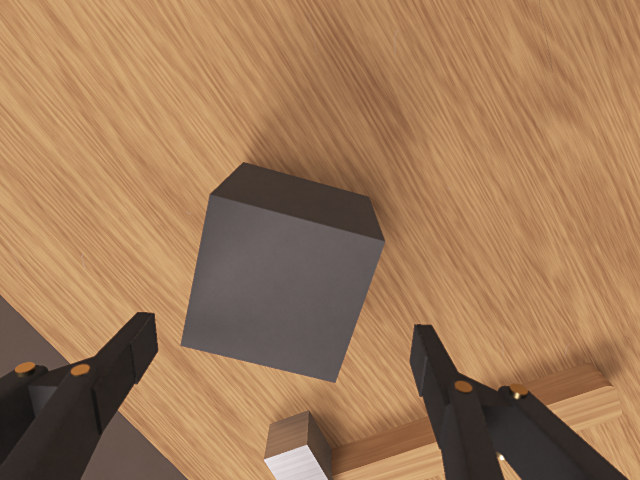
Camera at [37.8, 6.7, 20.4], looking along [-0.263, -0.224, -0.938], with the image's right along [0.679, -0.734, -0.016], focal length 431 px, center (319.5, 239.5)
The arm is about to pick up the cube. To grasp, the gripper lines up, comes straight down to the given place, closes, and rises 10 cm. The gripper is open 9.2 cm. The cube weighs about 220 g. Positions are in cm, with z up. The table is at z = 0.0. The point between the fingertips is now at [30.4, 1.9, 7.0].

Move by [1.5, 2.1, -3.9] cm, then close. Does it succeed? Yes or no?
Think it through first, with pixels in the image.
Open fingertips: [171, 230] and [387, 239]
Their height above the table: 3.1 cm
Way in: clear.
The fingers overlap it by 3.1 cm from their tips.
Width at the pads: 6.6 cm
Once gripped, the pads press on it about 10° from head-on.
Weight: about 220 g
Center of mass: [285, 262], 1.3 cm horizontally from the middle of where it's gripped
The pads can hold that.
Answer: Yes

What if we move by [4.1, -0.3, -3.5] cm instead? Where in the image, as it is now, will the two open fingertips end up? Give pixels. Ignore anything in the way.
[252, 228] and [474, 238]

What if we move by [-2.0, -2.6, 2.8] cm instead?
[153, 465] and [436, 478]
